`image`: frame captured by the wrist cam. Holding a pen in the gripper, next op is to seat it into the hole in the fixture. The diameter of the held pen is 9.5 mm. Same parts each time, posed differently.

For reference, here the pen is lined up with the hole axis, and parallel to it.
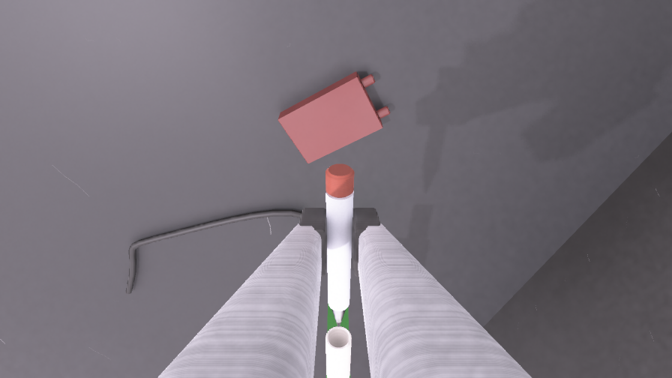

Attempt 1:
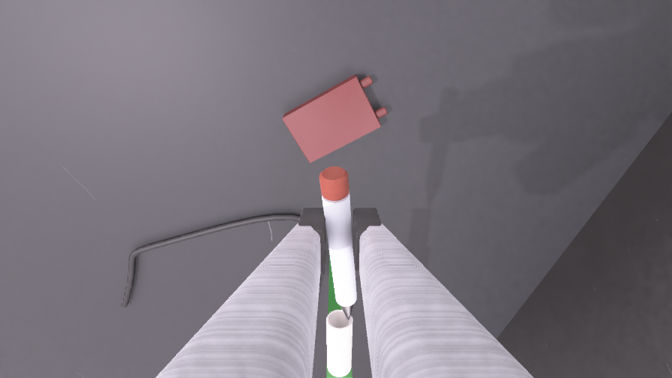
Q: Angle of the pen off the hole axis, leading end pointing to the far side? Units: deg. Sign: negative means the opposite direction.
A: 11

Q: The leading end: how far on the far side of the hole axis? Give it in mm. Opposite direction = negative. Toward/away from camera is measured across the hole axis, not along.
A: -0.1

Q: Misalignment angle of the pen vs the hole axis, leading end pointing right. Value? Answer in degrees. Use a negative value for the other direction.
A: 4

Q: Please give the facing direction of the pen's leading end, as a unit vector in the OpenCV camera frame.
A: [0.08, 0.78, 0.62]

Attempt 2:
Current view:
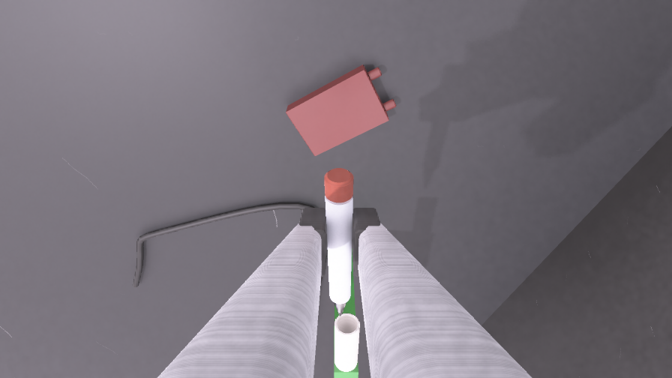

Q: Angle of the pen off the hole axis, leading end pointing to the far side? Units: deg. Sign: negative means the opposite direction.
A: 6

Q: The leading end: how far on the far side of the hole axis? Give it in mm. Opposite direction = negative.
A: -0.3

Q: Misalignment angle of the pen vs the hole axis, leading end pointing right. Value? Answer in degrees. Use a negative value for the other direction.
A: 1

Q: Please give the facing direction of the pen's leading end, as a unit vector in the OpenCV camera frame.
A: [0.01, 0.75, 0.66]
